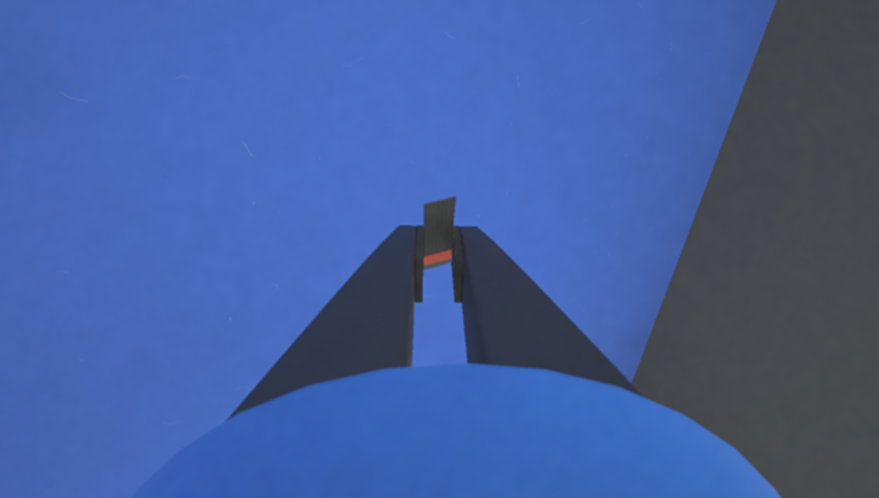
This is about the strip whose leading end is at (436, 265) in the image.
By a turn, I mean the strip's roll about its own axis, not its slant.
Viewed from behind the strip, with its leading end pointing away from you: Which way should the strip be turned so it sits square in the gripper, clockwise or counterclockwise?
clockwise

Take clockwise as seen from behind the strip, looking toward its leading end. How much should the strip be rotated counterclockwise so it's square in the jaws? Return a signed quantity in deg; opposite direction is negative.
-17
